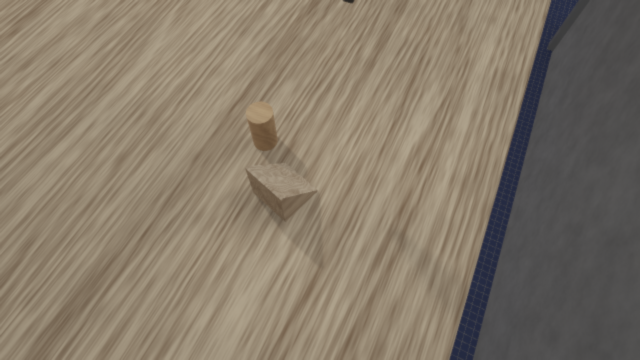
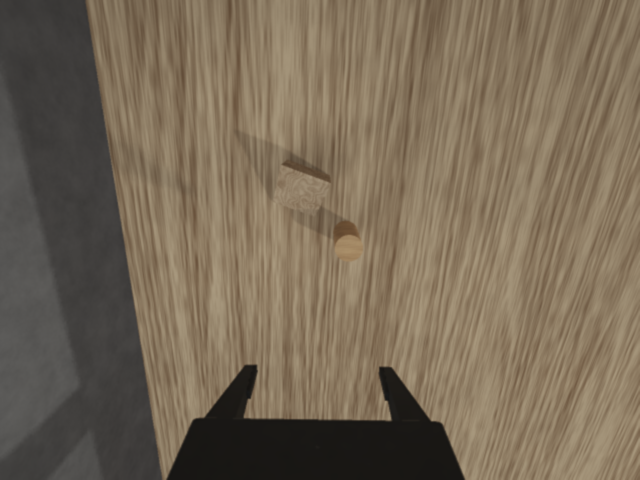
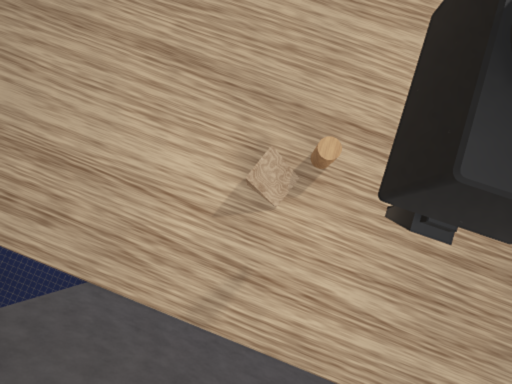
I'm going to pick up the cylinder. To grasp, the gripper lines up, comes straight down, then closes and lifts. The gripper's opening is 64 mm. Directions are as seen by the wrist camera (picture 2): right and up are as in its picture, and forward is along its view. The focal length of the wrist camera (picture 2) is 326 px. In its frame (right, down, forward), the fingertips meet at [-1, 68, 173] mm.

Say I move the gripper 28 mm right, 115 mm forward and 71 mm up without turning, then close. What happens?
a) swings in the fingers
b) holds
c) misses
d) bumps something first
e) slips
b

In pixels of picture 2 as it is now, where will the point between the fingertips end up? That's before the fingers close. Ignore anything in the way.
[350, 236]

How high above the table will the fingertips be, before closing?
7 mm

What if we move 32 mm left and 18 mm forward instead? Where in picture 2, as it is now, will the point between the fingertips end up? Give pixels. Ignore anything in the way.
[262, 356]

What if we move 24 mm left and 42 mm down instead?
[272, 448]

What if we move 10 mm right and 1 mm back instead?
[337, 369]

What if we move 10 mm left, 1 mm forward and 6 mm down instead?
[299, 379]
